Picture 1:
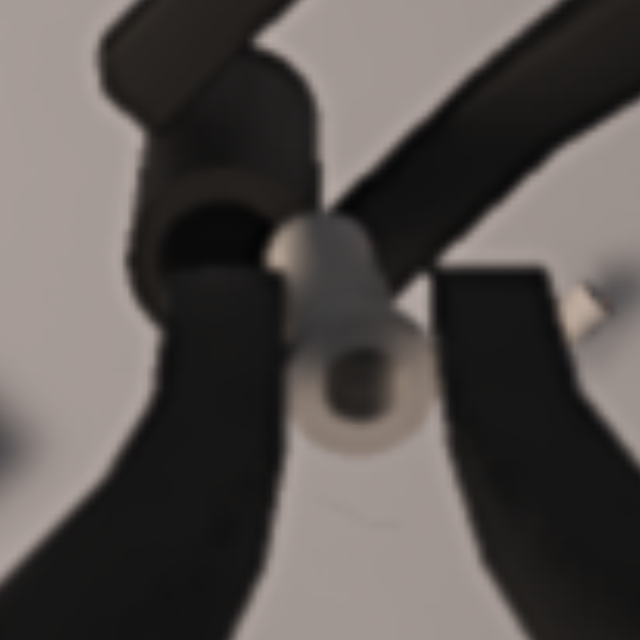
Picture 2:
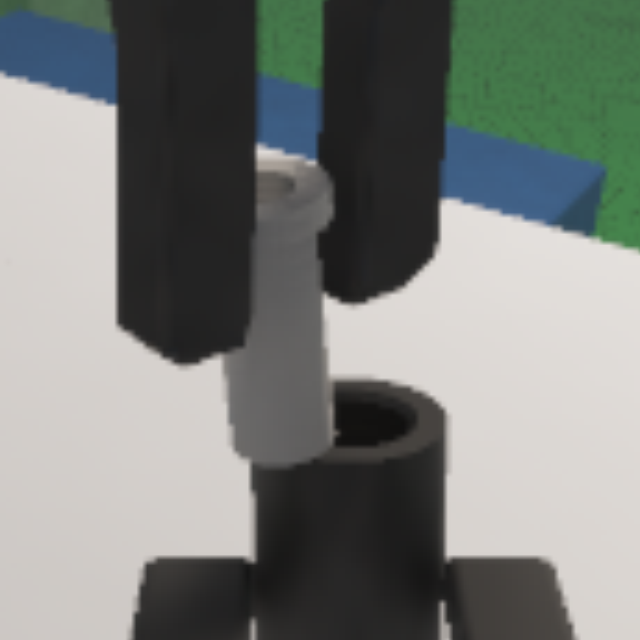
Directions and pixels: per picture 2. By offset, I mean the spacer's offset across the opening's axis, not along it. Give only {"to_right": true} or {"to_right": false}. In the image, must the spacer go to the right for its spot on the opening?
{"to_right": true}
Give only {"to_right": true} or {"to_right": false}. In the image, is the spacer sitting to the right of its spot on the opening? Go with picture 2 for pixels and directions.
{"to_right": false}
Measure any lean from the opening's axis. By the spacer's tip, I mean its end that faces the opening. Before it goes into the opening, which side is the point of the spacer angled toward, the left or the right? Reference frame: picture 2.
It's angled toward the right.
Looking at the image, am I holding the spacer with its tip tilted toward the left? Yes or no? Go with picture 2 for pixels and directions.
No
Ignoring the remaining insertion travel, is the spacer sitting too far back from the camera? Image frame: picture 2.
No.
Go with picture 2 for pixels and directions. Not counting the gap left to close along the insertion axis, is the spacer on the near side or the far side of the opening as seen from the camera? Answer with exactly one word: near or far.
near
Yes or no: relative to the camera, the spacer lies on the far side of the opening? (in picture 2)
No
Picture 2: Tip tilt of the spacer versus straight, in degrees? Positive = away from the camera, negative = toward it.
+5°
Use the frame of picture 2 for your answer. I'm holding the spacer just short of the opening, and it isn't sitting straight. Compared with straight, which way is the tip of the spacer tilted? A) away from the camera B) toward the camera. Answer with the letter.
A
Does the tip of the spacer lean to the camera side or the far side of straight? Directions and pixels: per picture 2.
It leans to the far side, by 5°.
